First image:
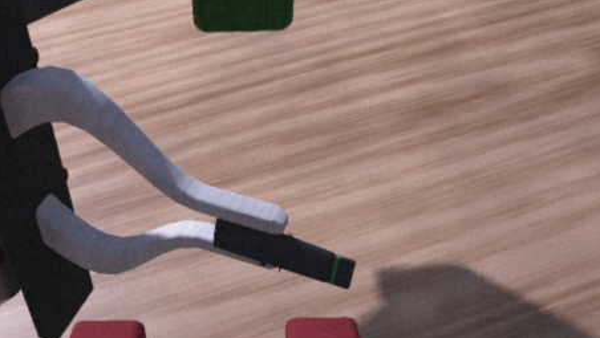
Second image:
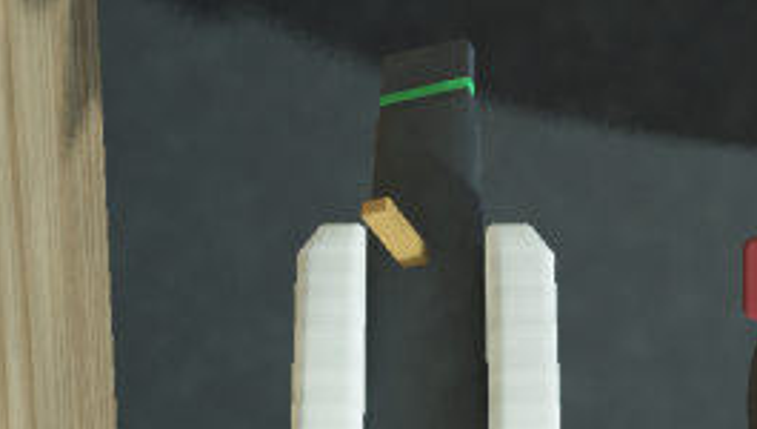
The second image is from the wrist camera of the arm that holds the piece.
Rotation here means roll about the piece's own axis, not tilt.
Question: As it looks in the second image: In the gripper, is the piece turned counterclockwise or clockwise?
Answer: counterclockwise

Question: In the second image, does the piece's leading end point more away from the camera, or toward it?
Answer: away

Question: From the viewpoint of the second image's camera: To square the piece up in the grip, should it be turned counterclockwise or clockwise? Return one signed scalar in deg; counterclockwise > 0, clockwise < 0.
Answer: -22

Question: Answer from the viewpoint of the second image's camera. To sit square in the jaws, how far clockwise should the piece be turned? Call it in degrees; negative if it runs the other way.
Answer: 22
